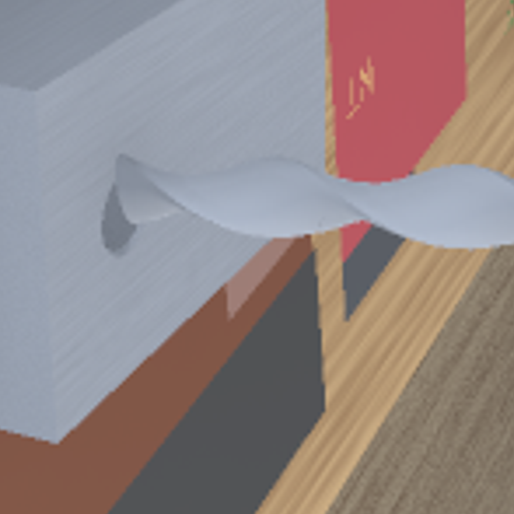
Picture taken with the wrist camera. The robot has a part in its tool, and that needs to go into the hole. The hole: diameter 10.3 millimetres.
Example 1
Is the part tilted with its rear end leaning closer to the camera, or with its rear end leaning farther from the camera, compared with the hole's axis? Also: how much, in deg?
Closer, 6 deg

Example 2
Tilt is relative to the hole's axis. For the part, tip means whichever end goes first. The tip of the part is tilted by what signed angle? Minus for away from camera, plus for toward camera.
-6°
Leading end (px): x=127, y=188

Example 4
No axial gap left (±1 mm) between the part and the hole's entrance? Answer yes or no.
Yes

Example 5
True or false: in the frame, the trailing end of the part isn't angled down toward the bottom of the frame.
True
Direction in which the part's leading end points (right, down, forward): [-0.94, -0.02, 0.35]
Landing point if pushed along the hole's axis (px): x=121, y=187
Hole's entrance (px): x=126, y=211
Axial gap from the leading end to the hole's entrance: 0.10 cm

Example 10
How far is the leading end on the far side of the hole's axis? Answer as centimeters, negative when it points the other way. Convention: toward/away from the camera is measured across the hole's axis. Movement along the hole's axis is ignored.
-0.28

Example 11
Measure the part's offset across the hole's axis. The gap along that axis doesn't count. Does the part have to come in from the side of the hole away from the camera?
No
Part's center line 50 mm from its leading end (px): x=499, y=208
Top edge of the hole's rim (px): x=135, y=172
